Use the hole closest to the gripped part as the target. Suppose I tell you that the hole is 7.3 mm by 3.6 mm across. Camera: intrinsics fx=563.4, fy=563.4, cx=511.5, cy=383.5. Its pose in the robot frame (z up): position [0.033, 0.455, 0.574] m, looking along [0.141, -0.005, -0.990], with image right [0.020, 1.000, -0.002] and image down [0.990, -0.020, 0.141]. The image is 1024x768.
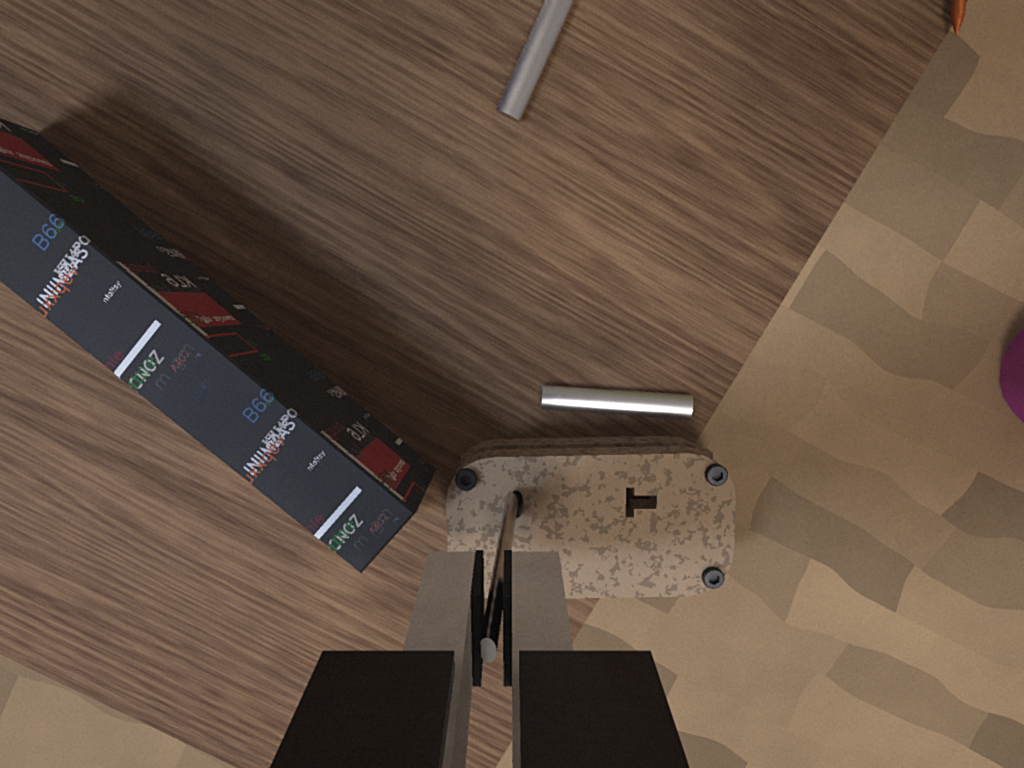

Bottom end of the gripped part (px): (511, 503)
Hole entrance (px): (516, 504)
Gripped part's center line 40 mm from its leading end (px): (489, 640)
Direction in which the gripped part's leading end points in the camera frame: [0.10, -0.47, 0.87]
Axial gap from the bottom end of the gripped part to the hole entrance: 1 mm
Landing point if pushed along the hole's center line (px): (511, 501)
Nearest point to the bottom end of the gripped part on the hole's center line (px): (516, 506)
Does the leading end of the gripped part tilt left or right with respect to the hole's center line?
Right
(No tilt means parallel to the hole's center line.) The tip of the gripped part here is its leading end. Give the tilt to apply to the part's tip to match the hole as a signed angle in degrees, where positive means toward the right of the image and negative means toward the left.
-6°
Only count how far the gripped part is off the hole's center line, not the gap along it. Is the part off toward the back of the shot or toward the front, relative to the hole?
Toward the front
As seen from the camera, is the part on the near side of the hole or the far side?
near
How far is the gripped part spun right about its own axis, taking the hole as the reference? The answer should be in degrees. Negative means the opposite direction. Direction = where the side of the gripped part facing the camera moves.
1
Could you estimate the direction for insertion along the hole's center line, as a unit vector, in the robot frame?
[0.00, 0.00, -1.00]
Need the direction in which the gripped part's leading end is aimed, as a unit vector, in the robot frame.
[-0.34, 0.11, -0.93]
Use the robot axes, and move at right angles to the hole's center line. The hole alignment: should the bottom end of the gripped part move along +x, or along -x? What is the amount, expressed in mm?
+x, 1 mm
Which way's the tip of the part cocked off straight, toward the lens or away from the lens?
Toward
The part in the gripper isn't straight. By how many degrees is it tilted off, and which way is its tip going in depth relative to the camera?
20°, tip toward the camera
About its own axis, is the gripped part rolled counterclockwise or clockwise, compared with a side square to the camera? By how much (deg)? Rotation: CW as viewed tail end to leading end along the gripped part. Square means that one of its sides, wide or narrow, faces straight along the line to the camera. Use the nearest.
Counterclockwise, 8°
